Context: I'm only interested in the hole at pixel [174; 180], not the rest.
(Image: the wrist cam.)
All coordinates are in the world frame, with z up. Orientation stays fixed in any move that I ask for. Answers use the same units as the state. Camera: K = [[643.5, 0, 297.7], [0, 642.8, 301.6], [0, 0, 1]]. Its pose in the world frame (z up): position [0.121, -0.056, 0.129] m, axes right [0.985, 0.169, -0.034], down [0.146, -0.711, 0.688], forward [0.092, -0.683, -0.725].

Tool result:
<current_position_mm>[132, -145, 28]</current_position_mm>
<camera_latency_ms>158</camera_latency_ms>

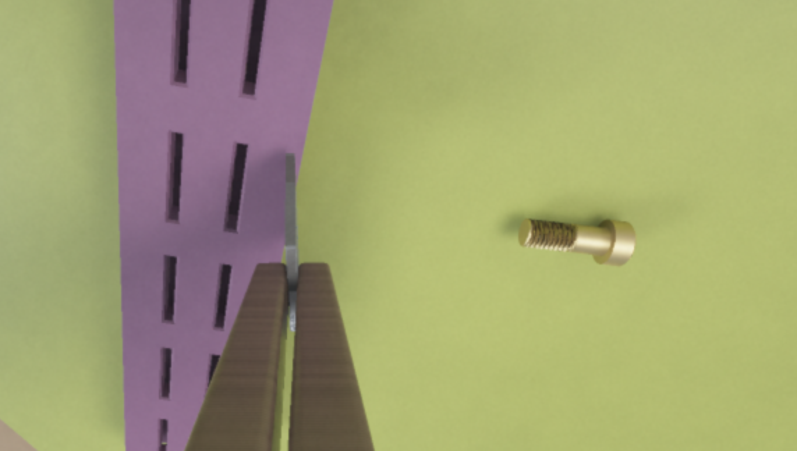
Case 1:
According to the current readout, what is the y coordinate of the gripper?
-145 mm

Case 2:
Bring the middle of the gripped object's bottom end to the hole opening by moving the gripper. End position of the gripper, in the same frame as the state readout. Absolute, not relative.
[104, -147, 26]

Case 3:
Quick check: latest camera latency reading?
158 ms
